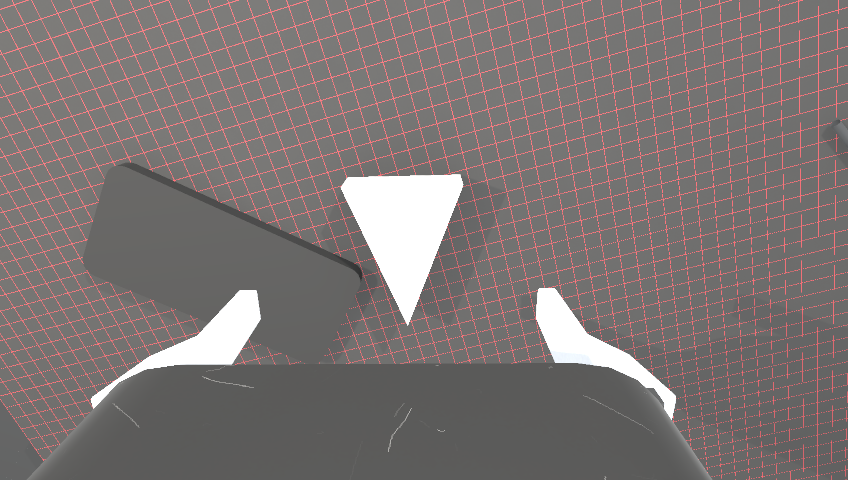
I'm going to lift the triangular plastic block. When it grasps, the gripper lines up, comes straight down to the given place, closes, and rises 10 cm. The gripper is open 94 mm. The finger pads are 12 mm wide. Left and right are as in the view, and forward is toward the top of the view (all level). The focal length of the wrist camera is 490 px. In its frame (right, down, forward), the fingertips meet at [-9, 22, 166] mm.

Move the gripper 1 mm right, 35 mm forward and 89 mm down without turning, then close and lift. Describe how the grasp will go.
The fingers miss it, and close on air.

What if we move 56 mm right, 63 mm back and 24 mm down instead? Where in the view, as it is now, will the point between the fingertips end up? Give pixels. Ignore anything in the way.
[533, 408]

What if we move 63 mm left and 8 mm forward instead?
[208, 283]
